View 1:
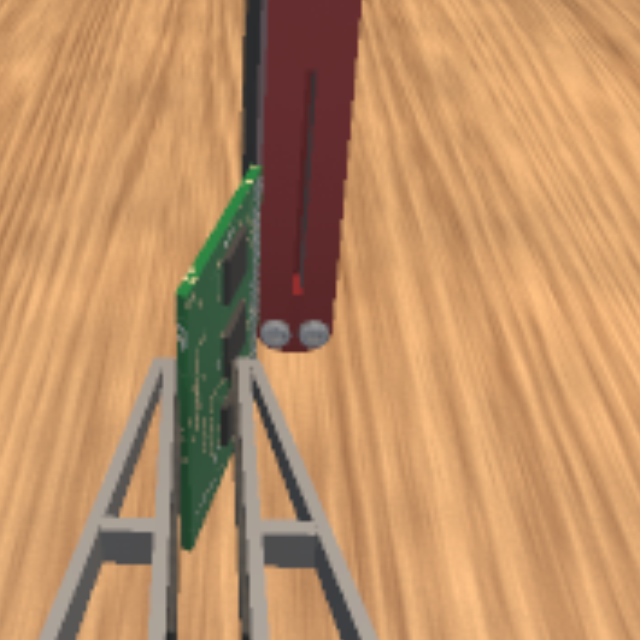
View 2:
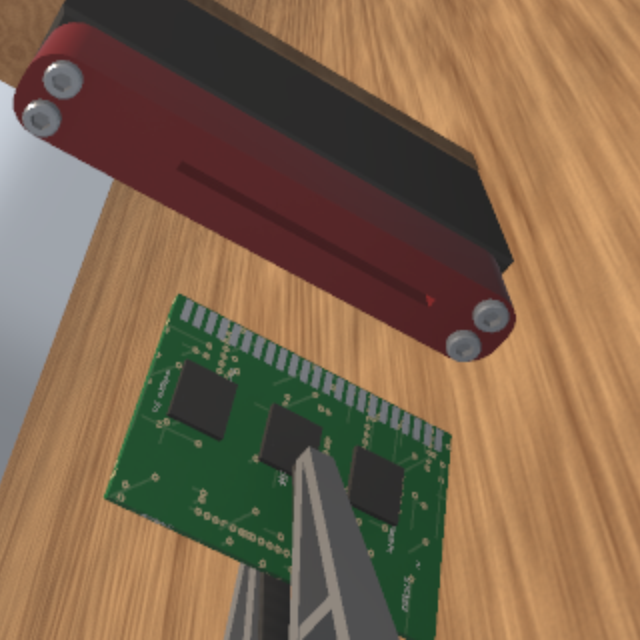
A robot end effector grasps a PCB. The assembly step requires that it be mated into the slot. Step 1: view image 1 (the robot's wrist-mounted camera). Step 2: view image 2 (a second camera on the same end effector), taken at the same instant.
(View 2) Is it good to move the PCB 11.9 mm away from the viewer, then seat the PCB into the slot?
No. That move goes the wrong way. Tilt the PCB's back end 12 degrees to the right and 17 degrees toward the viewer, pivoting on its leading end. Move the PCB 11.9 mm toward the viewer. Then guide it straight in.
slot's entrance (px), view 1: (303, 190)
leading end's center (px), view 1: (254, 288)
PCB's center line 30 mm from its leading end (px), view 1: (187, 426)
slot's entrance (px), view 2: (309, 236)
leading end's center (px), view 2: (317, 367)
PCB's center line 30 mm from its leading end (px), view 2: (276, 564)
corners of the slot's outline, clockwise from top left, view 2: (182, 161), (434, 299), (427, 307), (176, 170)
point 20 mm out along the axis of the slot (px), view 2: (312, 310)
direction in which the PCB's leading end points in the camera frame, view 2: [0.23, -0.68, 0.70]
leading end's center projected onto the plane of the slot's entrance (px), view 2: (313, 297)
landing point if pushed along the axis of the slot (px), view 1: (248, 221)
